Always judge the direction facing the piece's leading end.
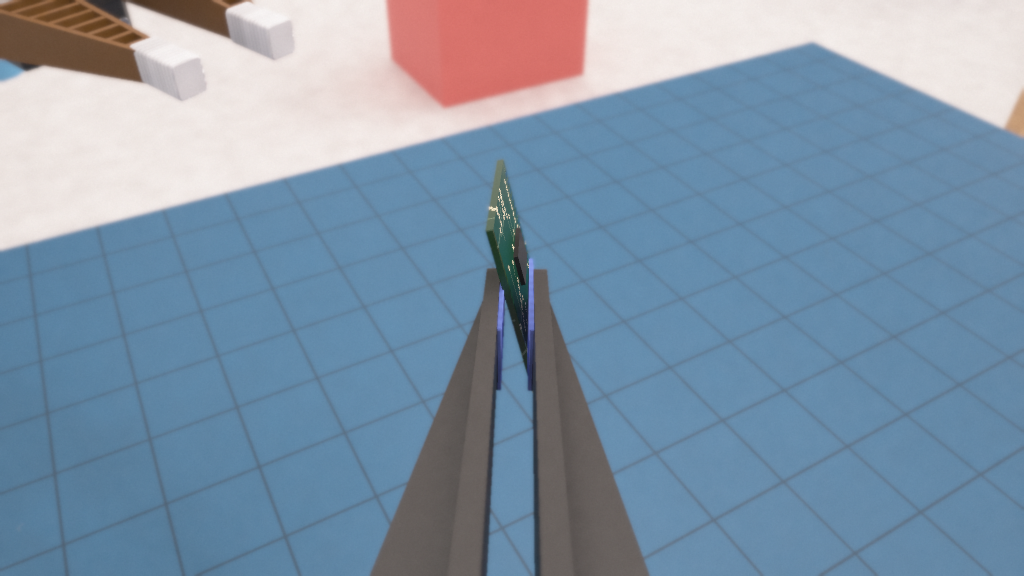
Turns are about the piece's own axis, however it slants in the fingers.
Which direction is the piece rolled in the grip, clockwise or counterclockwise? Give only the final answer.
clockwise

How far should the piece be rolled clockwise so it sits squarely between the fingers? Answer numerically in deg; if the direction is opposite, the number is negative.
-14.8
